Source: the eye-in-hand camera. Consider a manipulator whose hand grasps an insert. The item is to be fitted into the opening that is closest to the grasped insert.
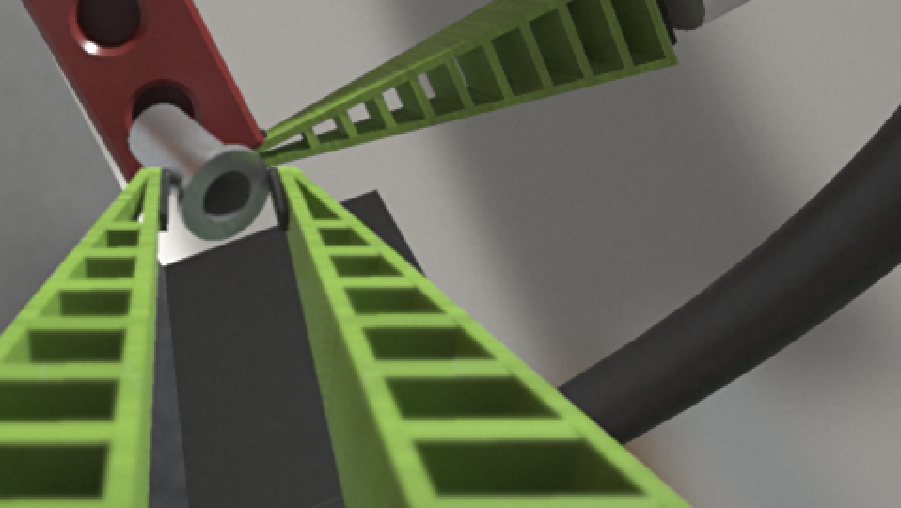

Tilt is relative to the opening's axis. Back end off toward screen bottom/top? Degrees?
Toward screen bottom, 12°
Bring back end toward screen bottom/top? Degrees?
Toward screen top, 12°
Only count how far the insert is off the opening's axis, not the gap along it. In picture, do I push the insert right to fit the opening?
Yes
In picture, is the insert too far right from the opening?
No
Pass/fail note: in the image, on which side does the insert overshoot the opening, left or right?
Left
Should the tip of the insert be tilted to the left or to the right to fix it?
The tip should be tilted to the right.
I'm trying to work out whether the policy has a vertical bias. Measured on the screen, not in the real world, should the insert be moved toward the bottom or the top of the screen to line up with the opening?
Top
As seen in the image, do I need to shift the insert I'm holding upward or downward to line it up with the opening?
upward
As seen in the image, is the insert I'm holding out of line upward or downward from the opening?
downward
